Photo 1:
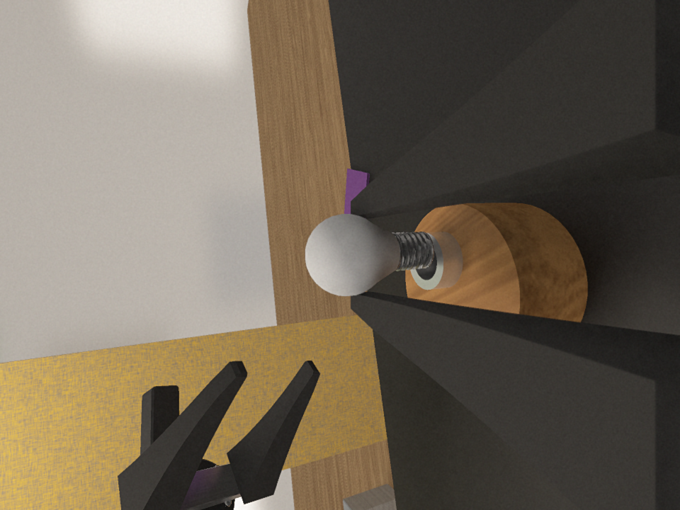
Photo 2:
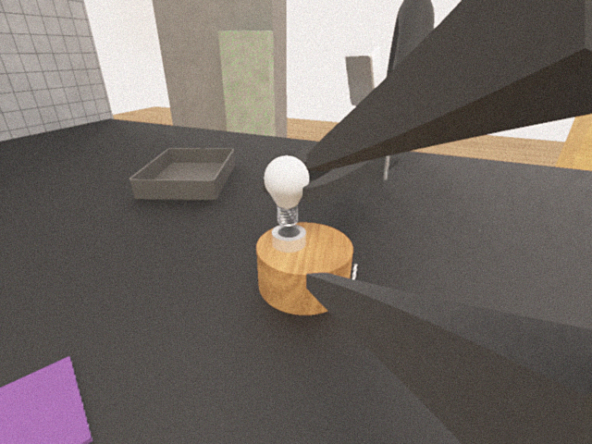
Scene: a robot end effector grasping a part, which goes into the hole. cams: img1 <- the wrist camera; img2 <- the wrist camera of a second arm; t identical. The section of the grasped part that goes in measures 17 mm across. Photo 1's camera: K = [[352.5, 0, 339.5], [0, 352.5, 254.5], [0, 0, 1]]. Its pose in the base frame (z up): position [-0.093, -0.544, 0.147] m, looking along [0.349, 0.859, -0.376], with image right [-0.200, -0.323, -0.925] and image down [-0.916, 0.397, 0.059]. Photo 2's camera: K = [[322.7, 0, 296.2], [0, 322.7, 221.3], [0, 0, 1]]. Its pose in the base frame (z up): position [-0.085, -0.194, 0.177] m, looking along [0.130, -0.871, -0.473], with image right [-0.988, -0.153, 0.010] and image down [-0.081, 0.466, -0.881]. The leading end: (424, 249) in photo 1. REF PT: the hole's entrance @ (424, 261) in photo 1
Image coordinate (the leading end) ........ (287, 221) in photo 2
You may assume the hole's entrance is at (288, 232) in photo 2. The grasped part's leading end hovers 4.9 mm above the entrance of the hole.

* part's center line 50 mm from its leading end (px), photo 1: (316, 257)
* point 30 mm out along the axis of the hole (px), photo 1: (367, 265)
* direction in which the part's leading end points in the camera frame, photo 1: [0.94, -0.06, 0.34]
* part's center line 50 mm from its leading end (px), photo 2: (286, 162)
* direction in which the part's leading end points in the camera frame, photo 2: [0.01, 0.86, 0.51]
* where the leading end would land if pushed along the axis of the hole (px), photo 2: (287, 226)
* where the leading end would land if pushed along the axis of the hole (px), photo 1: (433, 249)
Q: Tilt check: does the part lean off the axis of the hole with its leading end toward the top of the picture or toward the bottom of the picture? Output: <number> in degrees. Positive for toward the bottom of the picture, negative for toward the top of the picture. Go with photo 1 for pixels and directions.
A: 0
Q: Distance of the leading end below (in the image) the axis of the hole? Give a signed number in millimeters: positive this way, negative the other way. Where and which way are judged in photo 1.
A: -5.2
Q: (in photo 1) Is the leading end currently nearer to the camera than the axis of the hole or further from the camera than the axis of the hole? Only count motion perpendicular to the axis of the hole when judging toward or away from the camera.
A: nearer
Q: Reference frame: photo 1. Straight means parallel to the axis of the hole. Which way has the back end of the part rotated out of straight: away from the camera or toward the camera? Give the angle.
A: Away from the camera, 2°
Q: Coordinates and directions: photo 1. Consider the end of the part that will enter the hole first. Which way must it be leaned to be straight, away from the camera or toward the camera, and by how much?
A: Away from the camera, 2°
